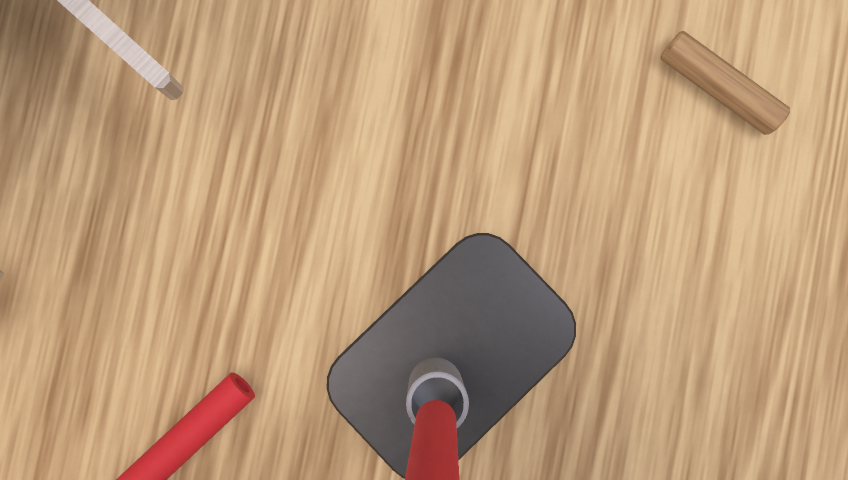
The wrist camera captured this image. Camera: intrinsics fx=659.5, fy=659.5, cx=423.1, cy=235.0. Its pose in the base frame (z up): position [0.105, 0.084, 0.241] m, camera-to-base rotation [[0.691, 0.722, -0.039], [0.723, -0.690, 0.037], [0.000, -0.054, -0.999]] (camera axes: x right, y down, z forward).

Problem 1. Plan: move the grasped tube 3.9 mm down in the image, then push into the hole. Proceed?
No. That move goes the wrong way. Swing the grasped tube's back end 2° right and 2° up in the image, pivoting on its tip. Shift the grasped tube 3.9 mm up in the image. Then slide it straight in.
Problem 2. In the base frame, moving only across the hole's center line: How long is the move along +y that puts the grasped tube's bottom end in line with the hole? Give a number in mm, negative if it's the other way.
+3.0
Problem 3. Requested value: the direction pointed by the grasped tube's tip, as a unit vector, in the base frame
[0.00, 0.05, -1.00]
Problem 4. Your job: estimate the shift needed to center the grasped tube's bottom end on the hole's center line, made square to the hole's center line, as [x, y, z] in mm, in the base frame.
[-2.5, 3.0, 0.0]
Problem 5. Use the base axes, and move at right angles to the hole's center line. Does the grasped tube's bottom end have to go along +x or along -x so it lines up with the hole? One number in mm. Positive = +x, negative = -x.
-2.5
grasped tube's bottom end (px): [435, 420]
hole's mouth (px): [437, 403]
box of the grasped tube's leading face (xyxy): [415, 400, 456, 440]
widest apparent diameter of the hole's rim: 53 px
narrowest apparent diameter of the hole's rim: 52 px
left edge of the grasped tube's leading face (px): [415, 420]
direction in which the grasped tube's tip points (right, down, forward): [0.04, 0.01, 1.00]
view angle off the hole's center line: 11°
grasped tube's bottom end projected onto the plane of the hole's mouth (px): [435, 418]
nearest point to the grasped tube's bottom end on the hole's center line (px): [437, 405]
